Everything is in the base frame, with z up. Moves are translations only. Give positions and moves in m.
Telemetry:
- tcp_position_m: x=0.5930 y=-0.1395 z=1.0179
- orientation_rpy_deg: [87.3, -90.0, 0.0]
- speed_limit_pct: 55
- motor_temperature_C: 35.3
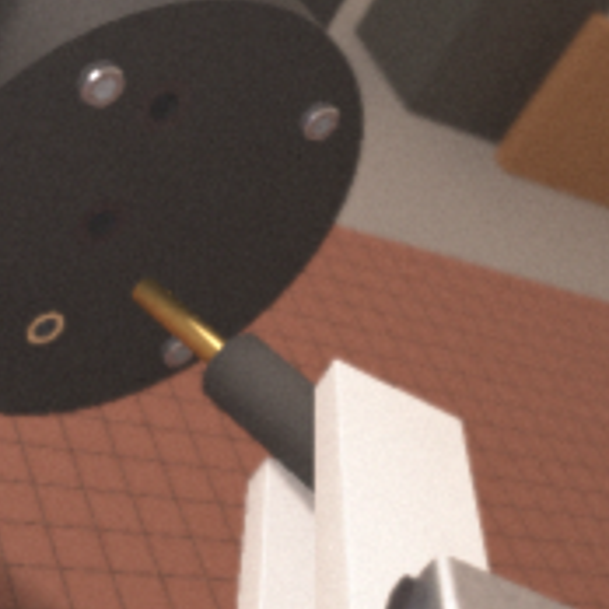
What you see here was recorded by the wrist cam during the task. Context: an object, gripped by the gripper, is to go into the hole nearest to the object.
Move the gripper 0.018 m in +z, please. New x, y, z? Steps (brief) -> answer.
Now at x=0.5930 y=-0.1395 z=1.0179
Move by x=0.0000 y=0.0000 z=0.0180
x: 0.5930 + 0.0000 = 0.5930
y: -0.1395 + 0.0000 = -0.1395
z: 1.0179 + 0.0180 = 1.0359
Answer: x=0.5930 y=-0.1395 z=1.0359
